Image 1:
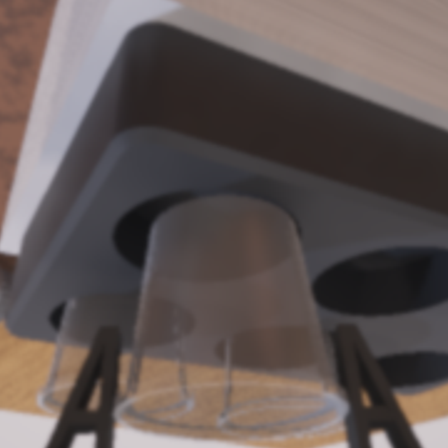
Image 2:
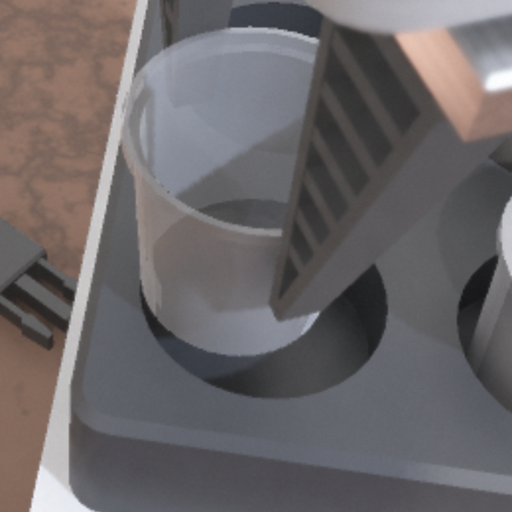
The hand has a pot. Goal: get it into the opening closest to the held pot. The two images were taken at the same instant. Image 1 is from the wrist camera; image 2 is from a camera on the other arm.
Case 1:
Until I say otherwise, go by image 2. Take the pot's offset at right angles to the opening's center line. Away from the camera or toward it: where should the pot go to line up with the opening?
Toward it
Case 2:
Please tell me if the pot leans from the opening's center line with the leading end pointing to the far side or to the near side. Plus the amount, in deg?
0 degrees
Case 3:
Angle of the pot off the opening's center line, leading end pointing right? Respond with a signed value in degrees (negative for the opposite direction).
0
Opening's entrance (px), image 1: (206, 241)
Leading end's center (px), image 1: (223, 235)
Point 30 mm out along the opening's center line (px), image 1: (209, 402)
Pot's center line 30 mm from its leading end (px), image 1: (230, 401)
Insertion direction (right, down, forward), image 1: [-0.01, -0.78, 0.63]
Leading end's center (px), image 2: (232, 279)
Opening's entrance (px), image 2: (263, 293)
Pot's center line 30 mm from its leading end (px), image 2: (261, 137)
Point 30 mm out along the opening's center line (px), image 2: (297, 153)
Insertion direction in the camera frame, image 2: [-0.03, 0.54, 0.84]
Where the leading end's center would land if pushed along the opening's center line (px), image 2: (232, 282)
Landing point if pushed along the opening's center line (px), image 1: (223, 231)
